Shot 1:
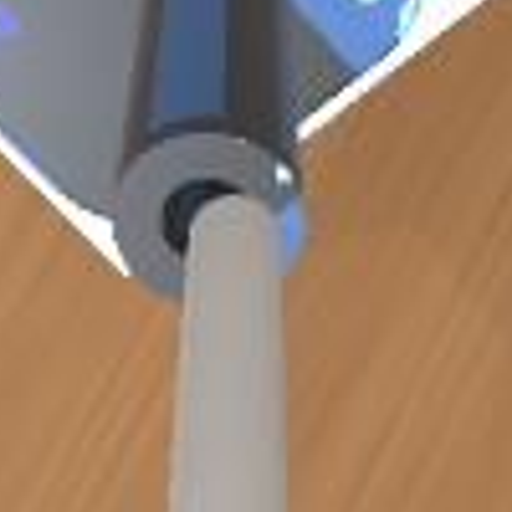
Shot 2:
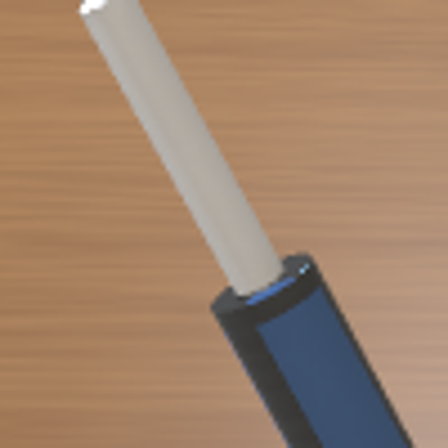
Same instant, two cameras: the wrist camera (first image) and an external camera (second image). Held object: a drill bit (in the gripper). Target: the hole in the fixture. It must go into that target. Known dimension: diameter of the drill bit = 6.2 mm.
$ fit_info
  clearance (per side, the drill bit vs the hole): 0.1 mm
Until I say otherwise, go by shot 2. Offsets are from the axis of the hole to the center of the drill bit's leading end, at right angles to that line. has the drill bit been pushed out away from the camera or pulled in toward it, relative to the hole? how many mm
pulled in toward the camera, 2 mm
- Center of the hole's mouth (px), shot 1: [207, 221]
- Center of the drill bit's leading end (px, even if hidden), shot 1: [234, 232]
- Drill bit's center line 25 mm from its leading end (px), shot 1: [228, 454]
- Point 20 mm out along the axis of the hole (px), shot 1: [199, 389]
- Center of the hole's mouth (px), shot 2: [261, 282]
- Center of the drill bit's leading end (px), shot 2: [262, 285]
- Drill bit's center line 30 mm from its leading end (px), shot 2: [135, 54]
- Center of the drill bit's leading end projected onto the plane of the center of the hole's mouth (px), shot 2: [263, 286]
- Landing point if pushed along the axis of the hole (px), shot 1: [234, 230]

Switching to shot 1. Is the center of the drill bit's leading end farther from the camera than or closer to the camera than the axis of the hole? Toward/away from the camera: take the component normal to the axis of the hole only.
Farther

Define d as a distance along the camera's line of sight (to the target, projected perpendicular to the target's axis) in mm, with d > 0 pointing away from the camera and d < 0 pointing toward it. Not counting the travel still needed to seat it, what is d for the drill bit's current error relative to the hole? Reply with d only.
1
